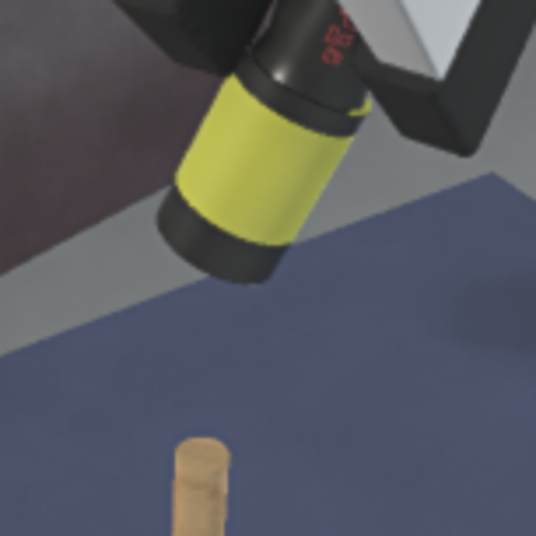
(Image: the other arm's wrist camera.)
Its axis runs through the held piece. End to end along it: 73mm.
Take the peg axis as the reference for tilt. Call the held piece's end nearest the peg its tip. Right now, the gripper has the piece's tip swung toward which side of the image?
Left
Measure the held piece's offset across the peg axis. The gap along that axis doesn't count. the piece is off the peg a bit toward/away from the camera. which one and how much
away, 9 mm
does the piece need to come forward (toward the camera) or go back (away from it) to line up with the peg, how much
forward, 9 mm
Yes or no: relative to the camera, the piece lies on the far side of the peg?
Yes
